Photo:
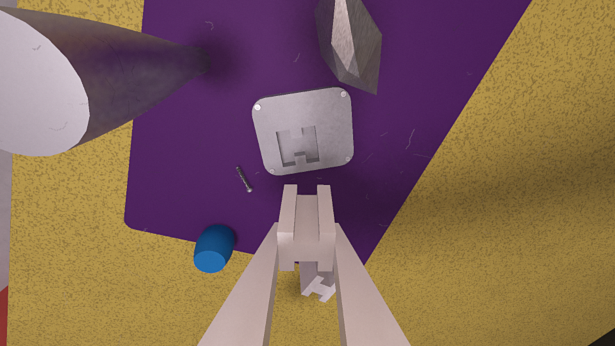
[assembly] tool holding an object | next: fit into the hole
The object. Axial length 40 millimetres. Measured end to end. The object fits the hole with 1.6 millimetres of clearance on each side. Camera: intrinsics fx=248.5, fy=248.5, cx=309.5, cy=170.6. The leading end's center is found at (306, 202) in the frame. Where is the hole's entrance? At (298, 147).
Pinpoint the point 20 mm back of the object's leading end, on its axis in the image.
(306, 225)

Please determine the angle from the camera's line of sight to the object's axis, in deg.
38.0

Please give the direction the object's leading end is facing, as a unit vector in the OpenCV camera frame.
[0.00, -0.51, 0.86]

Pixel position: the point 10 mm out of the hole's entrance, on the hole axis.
(299, 151)

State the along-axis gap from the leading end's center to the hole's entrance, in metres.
0.0546

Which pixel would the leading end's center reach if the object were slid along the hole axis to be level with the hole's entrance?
(301, 165)

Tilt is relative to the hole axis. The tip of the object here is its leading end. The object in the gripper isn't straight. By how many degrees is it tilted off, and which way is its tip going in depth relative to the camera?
3.7°, tip toward the camera

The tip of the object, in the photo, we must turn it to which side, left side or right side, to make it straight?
left

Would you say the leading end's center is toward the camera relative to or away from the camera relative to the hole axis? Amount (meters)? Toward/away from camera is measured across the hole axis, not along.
0.0167 m away

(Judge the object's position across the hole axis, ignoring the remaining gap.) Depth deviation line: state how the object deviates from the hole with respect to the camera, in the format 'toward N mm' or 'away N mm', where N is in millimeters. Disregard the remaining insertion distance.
away 16.7 mm

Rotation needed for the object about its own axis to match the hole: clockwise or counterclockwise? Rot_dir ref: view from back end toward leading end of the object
Counterclockwise

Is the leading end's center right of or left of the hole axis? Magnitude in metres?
0.0003 m right

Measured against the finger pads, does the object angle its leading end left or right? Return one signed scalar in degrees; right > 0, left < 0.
0.0
